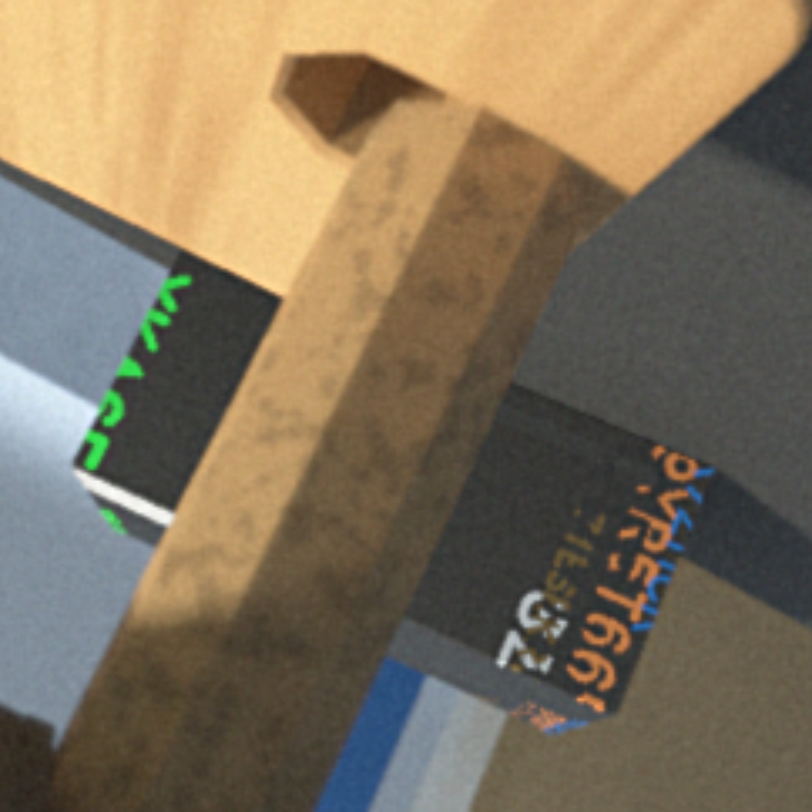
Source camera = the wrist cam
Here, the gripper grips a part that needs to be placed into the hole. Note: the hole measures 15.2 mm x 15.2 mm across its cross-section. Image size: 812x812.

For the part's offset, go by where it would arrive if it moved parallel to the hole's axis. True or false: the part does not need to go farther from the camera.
False
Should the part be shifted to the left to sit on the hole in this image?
Yes
